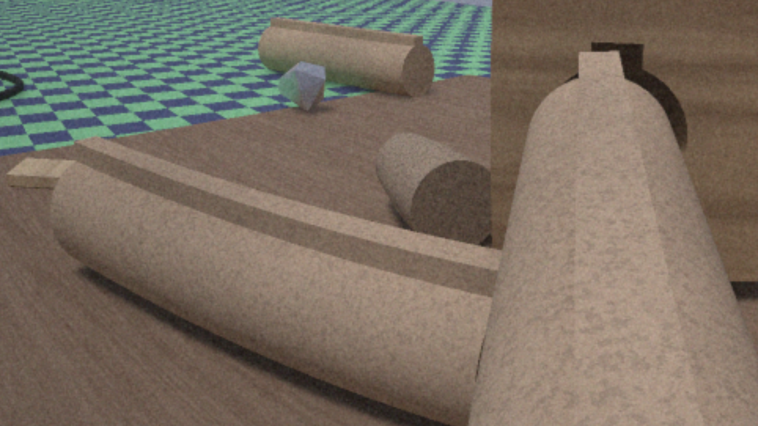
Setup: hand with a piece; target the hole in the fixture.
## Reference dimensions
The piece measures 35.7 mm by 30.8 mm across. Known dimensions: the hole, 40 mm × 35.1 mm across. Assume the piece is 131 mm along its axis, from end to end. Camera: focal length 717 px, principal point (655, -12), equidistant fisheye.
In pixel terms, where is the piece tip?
(600, 145)

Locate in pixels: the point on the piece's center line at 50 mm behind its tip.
(608, 263)

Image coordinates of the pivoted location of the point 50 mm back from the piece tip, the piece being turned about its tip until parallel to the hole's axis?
(588, 239)

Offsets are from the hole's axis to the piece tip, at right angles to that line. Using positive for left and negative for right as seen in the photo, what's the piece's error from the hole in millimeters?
+3 mm

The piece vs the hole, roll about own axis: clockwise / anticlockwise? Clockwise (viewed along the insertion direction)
Anticlockwise

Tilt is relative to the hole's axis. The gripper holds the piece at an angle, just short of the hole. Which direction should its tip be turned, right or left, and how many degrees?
Right, 3 degrees

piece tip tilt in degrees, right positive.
-3

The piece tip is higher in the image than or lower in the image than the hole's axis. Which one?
Higher

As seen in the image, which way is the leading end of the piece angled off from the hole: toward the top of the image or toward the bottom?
top

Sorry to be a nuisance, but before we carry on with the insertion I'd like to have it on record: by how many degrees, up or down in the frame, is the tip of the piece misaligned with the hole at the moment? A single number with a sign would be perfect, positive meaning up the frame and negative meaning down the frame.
+5°

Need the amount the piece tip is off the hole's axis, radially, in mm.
4 mm
